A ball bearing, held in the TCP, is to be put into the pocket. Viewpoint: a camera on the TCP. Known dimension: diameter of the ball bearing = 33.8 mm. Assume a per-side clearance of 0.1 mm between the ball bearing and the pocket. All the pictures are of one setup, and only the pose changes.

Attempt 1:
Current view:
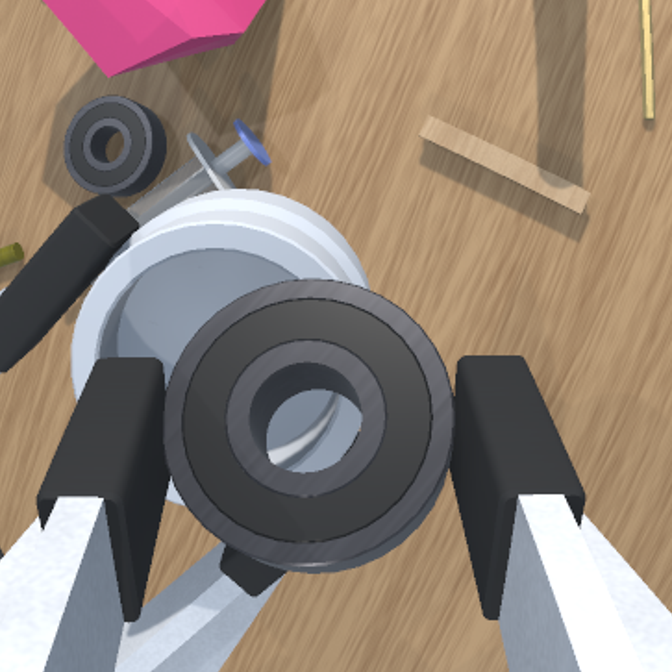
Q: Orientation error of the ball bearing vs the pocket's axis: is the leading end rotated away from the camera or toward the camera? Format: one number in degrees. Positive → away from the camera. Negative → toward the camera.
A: 31
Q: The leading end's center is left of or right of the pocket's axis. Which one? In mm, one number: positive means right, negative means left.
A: 14.6
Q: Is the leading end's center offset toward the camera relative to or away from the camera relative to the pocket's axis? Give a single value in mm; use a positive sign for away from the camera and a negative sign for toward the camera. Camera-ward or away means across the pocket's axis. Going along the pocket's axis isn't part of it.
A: 1.3
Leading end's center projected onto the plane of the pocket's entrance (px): [318, 407]
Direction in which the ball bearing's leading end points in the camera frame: [0.13, 0.28, 0.95]

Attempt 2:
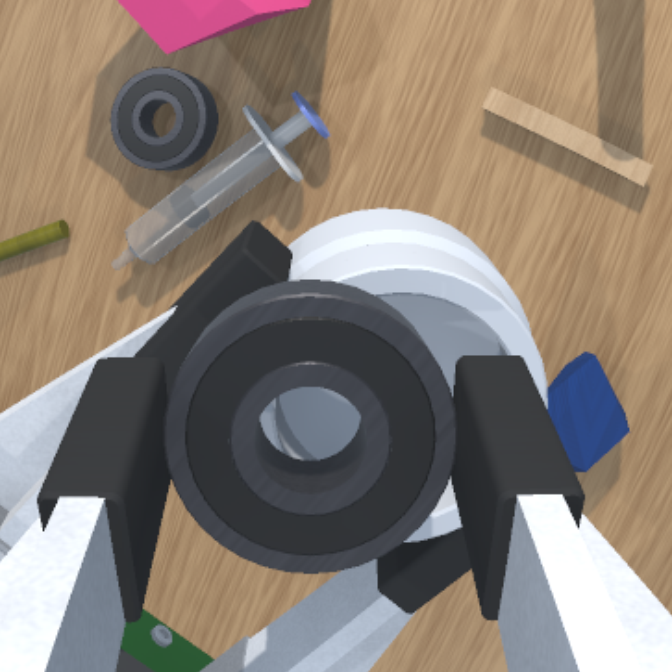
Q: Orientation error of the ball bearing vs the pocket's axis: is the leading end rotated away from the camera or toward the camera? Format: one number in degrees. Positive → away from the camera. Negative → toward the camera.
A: 8
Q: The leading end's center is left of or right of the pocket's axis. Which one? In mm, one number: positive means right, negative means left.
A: -11.5
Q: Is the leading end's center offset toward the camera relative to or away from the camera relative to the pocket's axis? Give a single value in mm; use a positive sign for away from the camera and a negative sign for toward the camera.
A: -5.8
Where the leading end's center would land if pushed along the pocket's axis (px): [310, 386]
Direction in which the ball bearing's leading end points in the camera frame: [0.01, -0.23, 0.97]

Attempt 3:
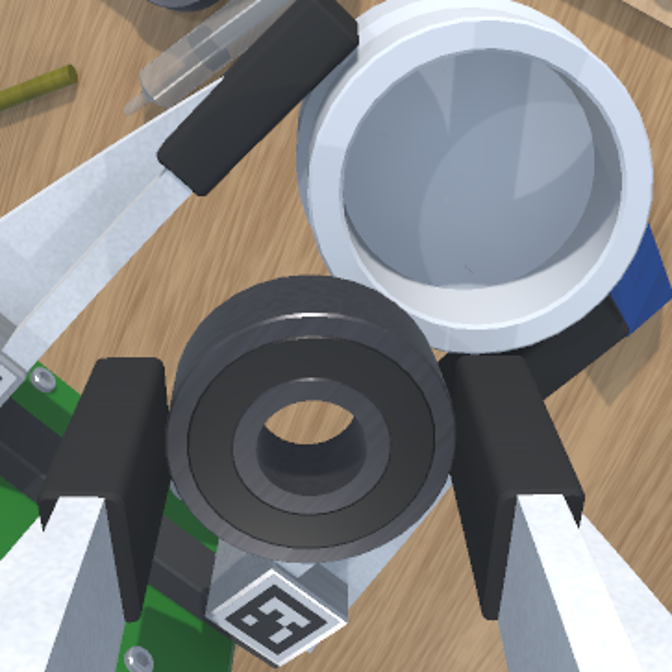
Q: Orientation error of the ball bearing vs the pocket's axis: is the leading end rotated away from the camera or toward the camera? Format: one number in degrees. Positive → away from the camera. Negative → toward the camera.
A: 0
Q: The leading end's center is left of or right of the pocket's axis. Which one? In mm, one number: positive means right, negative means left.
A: -26.8
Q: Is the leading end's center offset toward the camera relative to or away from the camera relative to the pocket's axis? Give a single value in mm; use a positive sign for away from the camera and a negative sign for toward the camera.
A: 20.4
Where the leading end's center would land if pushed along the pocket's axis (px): [307, 392]
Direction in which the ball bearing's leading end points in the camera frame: [-0.03, -0.45, 0.89]

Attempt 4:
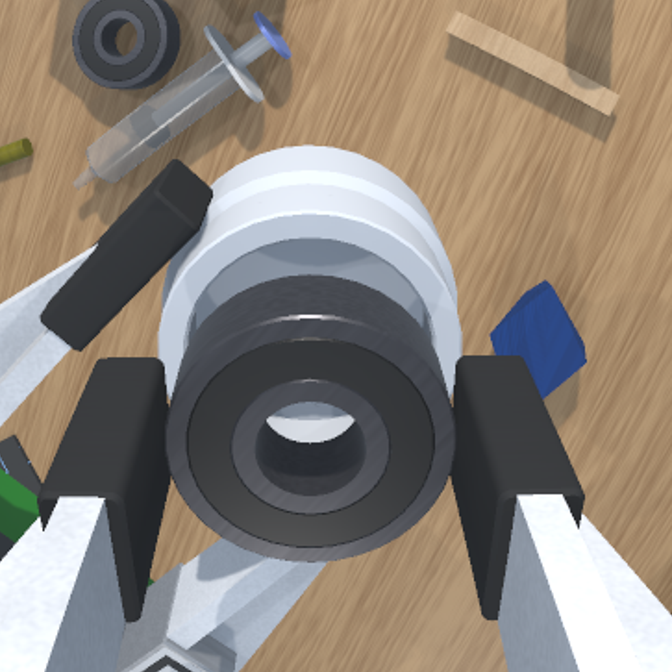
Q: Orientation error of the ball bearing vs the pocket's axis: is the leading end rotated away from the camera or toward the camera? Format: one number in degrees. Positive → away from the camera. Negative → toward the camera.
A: 0
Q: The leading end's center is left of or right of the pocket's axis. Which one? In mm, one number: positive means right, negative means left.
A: 0.0
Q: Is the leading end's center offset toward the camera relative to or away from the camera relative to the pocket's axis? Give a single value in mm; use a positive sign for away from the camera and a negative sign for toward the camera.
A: 0.0
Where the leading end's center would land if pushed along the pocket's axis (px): [310, 358]
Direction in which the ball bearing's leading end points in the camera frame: [0.01, -0.46, 0.89]

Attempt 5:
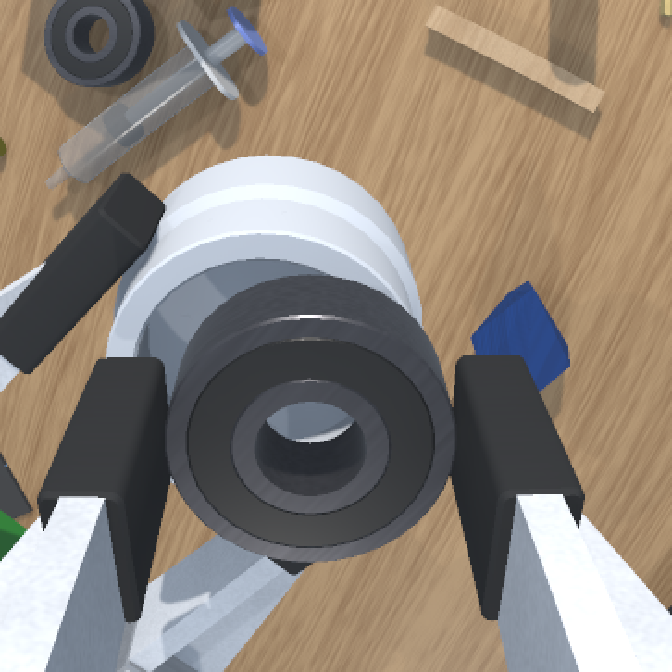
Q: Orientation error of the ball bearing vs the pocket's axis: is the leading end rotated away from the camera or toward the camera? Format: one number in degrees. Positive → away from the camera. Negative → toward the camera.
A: 1
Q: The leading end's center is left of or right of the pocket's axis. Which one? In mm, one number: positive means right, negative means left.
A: 6.0
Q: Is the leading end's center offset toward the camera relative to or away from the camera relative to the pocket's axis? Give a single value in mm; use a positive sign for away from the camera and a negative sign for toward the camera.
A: -0.5
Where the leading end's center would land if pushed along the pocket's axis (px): [309, 381]
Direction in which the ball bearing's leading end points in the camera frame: [0.01, -0.46, 0.89]

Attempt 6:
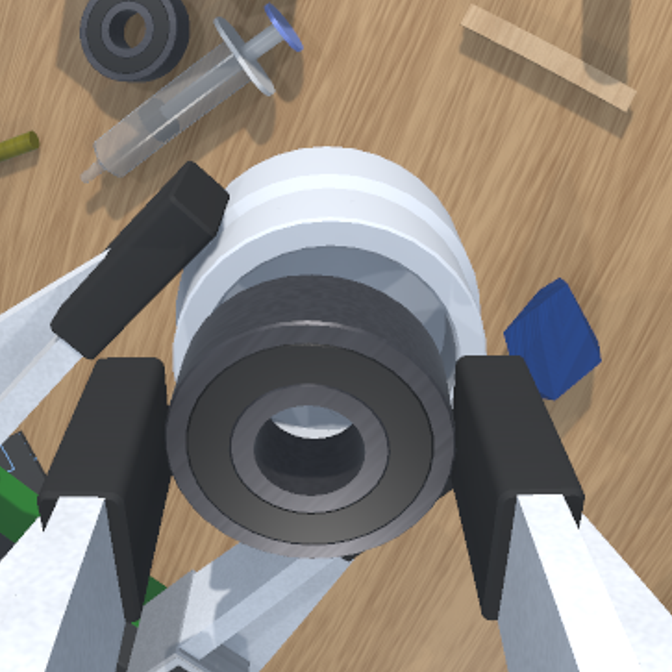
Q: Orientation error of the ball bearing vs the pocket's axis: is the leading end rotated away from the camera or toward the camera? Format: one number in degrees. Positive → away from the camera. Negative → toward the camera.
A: -3
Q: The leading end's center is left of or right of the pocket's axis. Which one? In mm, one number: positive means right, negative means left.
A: -2.3
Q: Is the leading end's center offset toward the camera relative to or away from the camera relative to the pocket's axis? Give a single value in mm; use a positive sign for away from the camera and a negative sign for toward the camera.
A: -0.1
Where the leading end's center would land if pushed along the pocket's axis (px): [312, 368]
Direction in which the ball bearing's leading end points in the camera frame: [0.05, -0.51, 0.86]

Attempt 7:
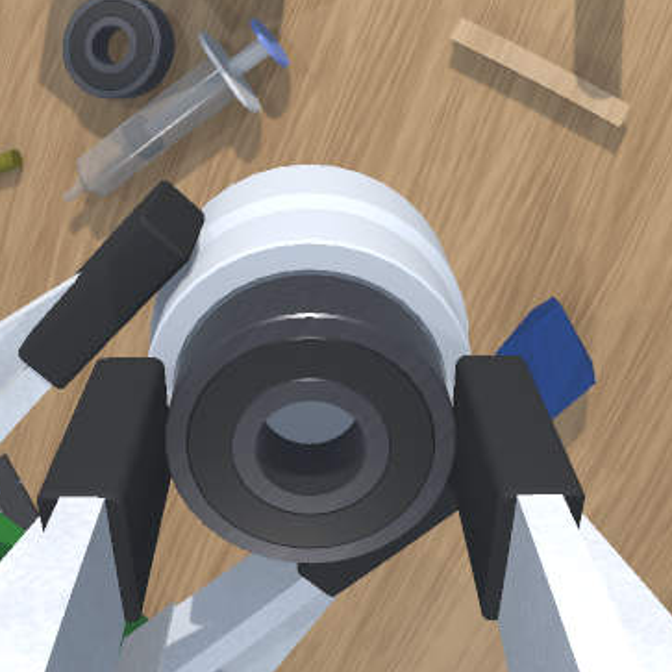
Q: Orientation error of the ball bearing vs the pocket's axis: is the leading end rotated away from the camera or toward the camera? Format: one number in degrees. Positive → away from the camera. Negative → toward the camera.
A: 0
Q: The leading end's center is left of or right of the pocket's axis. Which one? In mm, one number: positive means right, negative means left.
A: 0.0
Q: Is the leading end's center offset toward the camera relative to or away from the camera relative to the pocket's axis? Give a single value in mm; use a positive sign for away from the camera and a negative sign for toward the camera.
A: 0.0
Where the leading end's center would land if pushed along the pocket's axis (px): [309, 399]
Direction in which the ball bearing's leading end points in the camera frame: [0.01, -0.45, 0.89]
